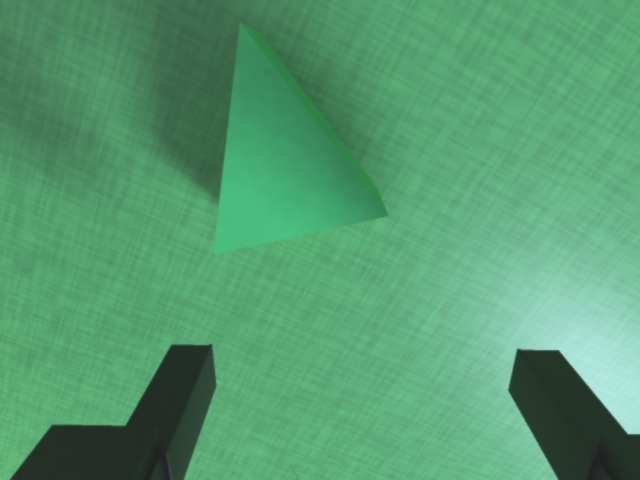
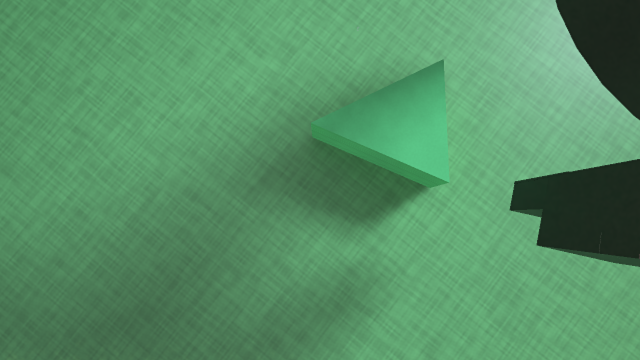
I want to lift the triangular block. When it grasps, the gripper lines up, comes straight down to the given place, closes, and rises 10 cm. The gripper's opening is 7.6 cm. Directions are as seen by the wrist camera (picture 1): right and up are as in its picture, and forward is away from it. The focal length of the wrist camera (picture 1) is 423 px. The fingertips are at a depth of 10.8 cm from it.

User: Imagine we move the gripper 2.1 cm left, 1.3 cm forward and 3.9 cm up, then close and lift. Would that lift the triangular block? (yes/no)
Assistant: yes

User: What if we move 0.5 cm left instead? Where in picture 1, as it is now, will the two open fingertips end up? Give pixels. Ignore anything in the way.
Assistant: (193, 365) and (490, 369)

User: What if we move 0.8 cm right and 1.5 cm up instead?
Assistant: (245, 305) and (543, 309)

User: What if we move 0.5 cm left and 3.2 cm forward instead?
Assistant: (224, 337) and (454, 340)

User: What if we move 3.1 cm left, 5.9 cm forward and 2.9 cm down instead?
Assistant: (174, 393) and (365, 396)

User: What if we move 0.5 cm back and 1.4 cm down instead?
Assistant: (209, 428) and (520, 433)

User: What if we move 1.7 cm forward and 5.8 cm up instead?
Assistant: (228, 151) and (486, 154)
